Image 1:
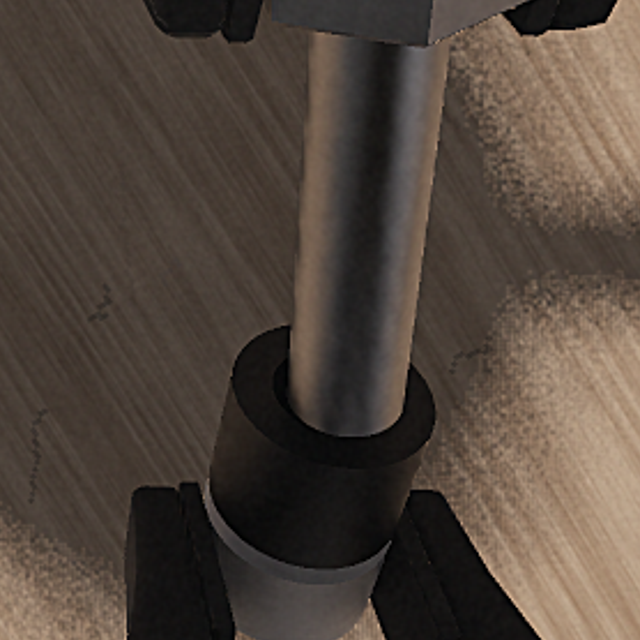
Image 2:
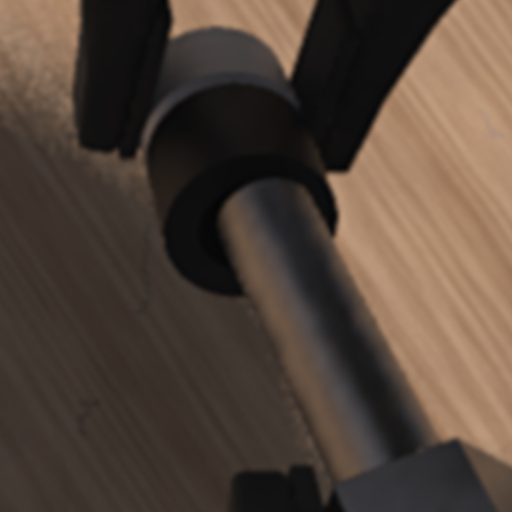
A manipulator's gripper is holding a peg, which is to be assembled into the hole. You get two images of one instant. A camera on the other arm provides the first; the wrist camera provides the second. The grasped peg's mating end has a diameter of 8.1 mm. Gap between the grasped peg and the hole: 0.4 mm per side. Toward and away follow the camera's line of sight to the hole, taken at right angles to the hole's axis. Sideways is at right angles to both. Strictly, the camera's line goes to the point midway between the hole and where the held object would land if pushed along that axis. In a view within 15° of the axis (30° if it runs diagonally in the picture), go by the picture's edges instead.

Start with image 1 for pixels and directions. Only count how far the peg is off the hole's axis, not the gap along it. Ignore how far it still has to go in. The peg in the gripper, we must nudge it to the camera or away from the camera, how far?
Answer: Away from the camera, 2.4 mm.
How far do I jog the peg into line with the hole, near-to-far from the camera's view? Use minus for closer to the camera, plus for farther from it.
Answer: +2.4 mm
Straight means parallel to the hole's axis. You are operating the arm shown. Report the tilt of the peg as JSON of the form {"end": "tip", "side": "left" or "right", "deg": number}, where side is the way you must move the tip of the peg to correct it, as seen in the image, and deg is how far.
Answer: {"end": "tip", "side": "left", "deg": 8}
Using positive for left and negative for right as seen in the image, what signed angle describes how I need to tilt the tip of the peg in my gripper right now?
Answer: 8°
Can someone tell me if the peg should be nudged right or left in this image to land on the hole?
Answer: It should be nudged left.
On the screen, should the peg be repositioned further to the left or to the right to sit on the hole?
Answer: It should be repositioned further to the left.
